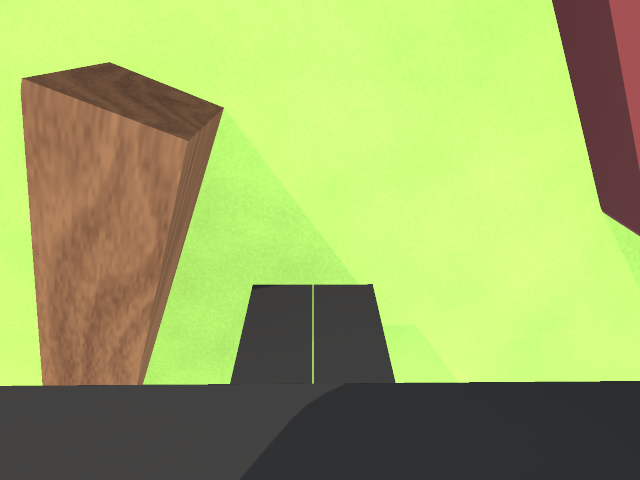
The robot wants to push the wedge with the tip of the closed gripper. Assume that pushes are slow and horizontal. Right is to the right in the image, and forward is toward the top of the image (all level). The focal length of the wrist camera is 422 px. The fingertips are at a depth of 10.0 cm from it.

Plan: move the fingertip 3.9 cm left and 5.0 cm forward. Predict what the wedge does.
It slides, and turns counterclockwise by about 30° (seen from above).

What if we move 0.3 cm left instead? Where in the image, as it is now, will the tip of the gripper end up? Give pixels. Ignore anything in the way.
[300, 305]

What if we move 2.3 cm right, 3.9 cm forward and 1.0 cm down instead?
[416, 131]

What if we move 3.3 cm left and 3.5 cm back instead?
[192, 410]
